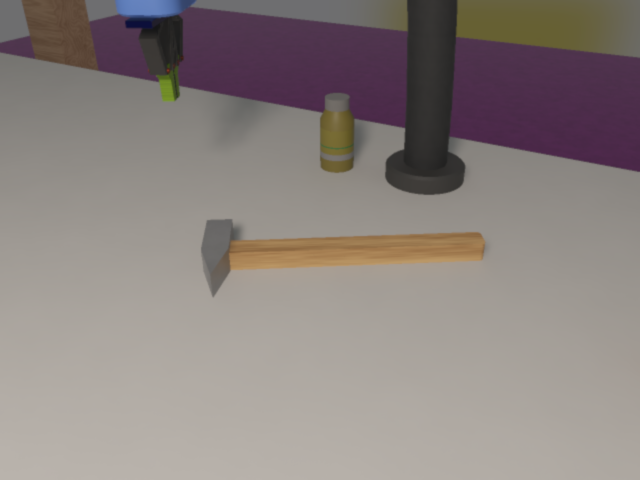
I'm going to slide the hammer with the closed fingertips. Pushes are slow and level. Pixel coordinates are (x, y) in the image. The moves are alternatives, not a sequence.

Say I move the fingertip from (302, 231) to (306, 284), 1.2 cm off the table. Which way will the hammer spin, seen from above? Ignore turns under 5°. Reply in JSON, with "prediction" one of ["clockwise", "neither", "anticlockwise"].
{"prediction": "clockwise"}

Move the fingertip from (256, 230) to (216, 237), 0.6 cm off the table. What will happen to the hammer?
It slides, and turns counterclockwise by about 25° (seen from above).

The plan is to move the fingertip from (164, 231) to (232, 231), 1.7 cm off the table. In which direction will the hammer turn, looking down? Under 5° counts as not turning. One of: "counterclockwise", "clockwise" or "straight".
clockwise

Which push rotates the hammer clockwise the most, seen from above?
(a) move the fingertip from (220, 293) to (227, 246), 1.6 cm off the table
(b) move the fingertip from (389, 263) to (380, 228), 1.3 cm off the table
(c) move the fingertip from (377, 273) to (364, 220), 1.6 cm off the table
(a)

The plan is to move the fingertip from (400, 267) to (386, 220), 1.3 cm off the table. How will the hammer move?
It slides, and turns counterclockwise by about 25° (seen from above).
